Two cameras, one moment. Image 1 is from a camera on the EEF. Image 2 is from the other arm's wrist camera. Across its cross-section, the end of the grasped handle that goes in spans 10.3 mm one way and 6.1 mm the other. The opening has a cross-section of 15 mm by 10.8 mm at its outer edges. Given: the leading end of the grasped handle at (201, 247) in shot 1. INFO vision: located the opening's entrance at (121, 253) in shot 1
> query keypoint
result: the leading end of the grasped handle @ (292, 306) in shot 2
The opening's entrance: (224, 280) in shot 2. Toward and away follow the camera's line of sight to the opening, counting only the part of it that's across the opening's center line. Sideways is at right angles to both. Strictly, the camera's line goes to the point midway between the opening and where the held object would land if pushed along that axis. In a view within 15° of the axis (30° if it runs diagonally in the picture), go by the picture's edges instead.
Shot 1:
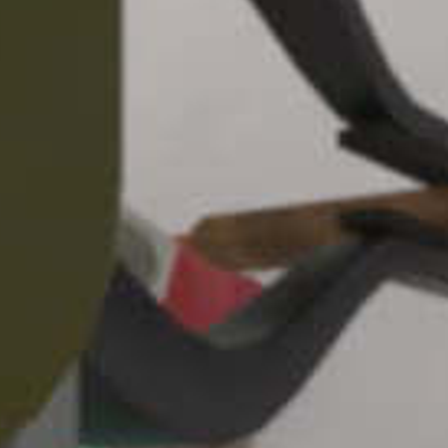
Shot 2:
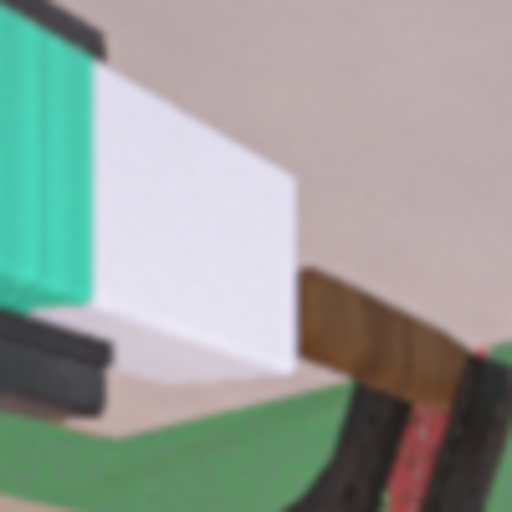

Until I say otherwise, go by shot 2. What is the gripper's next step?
Turn the grasped handle 3 deg anticlockwise, as seen from its back end. Then guide it straight in.

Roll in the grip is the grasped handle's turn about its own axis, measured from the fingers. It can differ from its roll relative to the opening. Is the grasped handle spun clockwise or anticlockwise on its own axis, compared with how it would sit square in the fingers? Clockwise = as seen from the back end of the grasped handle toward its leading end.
Clockwise
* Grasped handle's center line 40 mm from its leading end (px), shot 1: (426, 221)
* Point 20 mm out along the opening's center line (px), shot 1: (220, 242)
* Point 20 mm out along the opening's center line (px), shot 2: (310, 316)
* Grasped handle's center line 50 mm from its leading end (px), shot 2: (455, 376)
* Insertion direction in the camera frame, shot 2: [-0.42, 0.00, -0.91]
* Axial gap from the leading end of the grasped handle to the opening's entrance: 16 mm
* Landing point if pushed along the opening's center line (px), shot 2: (221, 276)
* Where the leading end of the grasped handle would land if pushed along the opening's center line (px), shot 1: (122, 256)
